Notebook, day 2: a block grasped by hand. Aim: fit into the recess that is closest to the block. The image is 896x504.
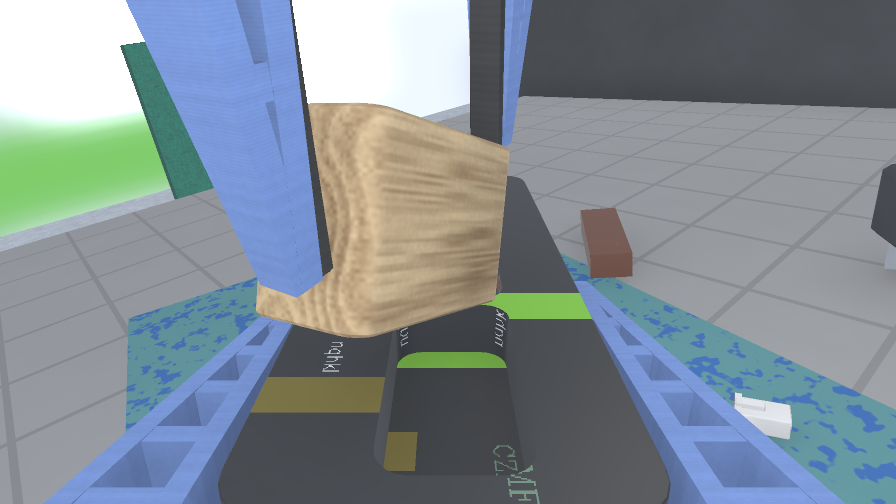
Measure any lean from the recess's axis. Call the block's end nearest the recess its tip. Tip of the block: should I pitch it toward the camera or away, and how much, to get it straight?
Away, 18°
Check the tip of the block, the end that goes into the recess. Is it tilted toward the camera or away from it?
Toward the camera
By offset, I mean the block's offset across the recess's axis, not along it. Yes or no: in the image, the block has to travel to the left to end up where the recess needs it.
No
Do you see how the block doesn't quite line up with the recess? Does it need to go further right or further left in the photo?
It needs to go further right.
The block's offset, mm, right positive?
-9.5 mm
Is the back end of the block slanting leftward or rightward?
It slants rightward.
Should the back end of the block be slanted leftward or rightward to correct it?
It should be slanted leftward.
